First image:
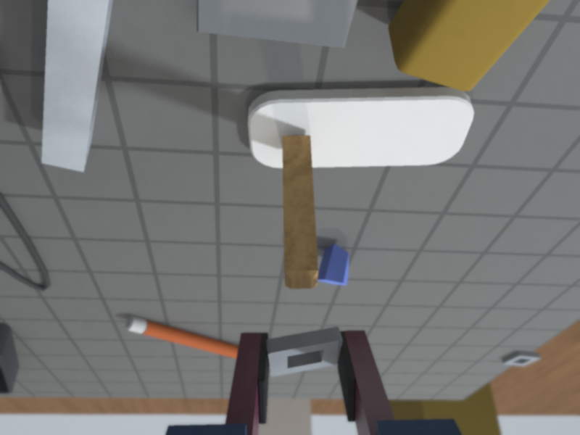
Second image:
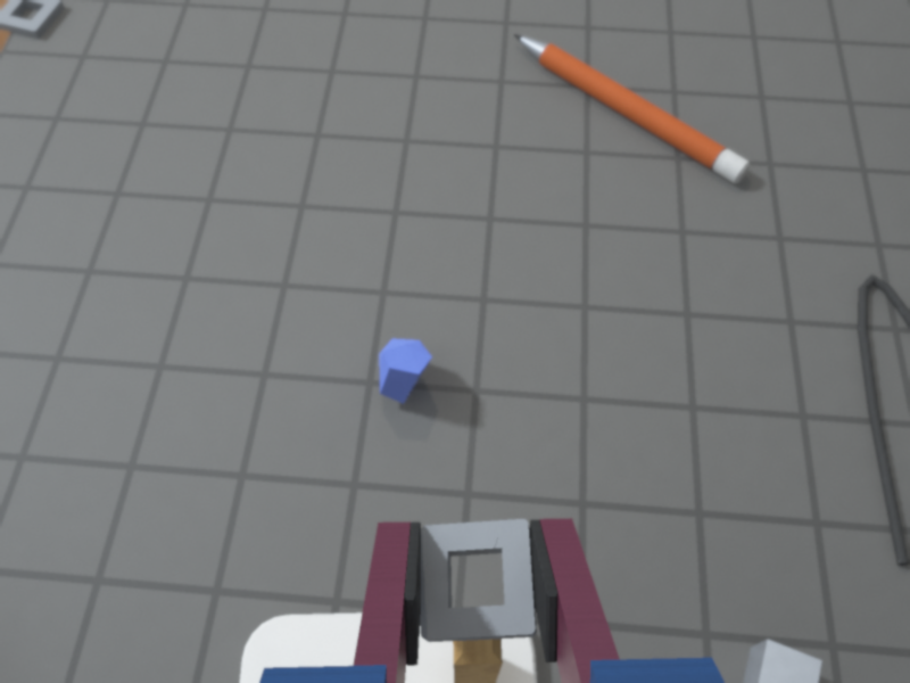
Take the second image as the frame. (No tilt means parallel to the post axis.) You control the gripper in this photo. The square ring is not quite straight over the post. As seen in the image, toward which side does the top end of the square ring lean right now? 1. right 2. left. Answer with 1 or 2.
2

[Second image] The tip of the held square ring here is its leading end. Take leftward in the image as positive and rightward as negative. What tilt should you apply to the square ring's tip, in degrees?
9°

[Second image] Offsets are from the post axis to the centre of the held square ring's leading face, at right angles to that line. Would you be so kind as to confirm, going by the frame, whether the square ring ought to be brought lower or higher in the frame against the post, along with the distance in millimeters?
Lower, 7.4 mm

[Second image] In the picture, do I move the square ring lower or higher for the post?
Move it lower in the picture.
